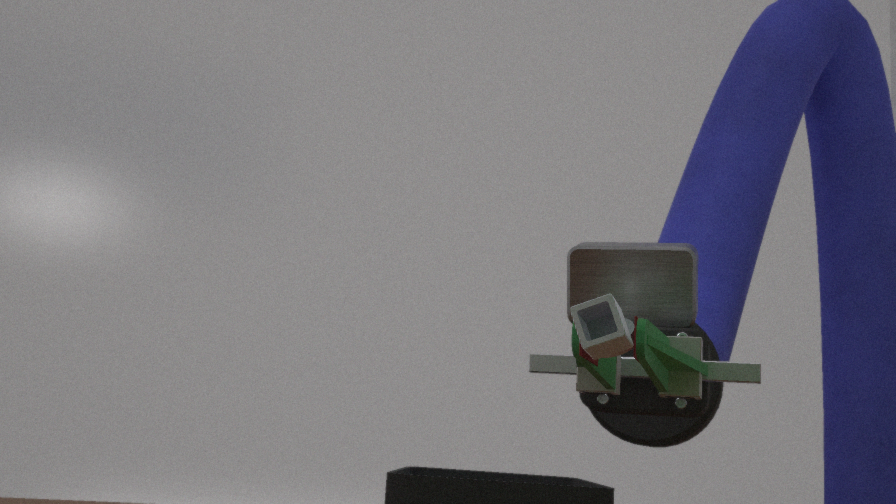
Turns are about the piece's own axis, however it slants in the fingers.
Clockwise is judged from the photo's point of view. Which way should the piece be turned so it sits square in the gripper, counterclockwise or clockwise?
clockwise
